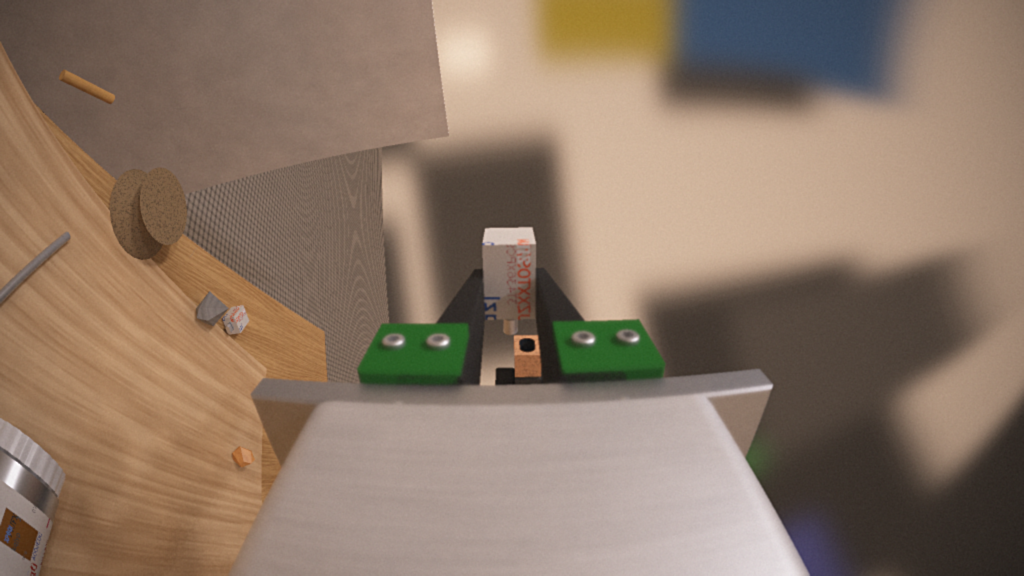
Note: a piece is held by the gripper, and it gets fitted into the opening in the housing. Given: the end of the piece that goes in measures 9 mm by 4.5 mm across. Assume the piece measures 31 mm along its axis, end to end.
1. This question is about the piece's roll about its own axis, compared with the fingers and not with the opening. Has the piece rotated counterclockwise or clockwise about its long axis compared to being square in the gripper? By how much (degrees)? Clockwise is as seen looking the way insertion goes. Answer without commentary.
0 degrees
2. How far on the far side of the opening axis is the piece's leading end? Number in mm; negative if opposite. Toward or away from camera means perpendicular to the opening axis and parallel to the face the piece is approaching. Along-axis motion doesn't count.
-7.0
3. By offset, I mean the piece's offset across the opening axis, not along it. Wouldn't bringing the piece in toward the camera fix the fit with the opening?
No
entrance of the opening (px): (527, 344)
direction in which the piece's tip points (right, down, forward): [0.01, 0.92, 0.38]
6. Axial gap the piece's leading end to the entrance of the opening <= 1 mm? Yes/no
no
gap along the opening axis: 10.4 mm
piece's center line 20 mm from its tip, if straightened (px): (509, 271)
